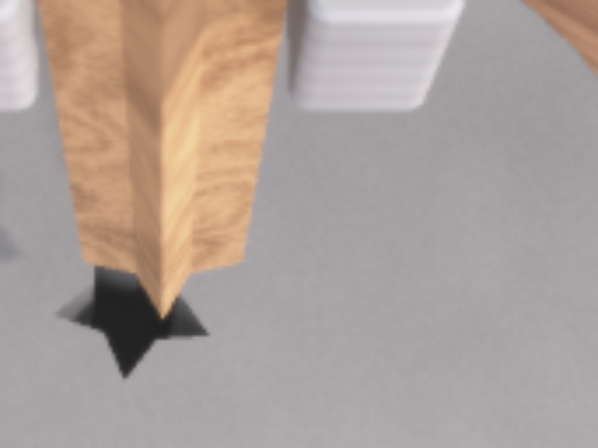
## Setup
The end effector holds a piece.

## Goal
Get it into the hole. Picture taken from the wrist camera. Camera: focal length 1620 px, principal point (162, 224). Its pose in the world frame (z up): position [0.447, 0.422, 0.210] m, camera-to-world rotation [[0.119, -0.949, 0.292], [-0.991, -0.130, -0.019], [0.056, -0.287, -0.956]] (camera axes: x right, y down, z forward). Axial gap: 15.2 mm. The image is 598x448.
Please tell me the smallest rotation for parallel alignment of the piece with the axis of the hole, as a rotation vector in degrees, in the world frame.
[3, 0, 0]
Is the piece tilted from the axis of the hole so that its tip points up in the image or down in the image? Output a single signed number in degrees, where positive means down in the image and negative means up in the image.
0.3
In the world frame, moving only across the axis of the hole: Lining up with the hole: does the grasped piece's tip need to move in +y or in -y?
+y
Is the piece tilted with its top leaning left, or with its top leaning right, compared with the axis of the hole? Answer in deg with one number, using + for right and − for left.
-3.2
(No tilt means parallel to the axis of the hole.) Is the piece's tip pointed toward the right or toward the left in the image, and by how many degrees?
Toward the right, 3.2°
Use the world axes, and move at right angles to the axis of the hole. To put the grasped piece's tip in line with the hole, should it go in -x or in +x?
-x
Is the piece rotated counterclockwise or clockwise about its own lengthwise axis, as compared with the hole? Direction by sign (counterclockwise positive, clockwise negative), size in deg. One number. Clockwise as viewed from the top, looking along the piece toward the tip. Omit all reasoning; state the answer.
6.9
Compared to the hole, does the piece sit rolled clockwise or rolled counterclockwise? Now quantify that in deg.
counterclockwise, 6.9 degrees
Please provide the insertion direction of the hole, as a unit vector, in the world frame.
[0.00, 0.00, -1.00]
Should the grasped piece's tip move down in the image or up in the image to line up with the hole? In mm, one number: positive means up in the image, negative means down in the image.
-3
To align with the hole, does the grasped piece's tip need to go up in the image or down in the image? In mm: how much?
down, 3 mm
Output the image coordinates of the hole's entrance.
(134, 300)
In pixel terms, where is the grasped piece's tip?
(162, 237)
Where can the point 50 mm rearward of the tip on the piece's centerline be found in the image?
(162, 49)
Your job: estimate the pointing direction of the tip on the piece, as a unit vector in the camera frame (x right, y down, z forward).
[0.00, 0.29, 0.96]
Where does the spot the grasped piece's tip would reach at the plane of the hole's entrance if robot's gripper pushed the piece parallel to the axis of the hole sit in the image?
(155, 274)
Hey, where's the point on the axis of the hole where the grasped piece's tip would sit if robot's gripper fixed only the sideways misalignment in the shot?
(140, 265)
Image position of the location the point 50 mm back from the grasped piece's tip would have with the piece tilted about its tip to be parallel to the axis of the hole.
(199, 53)
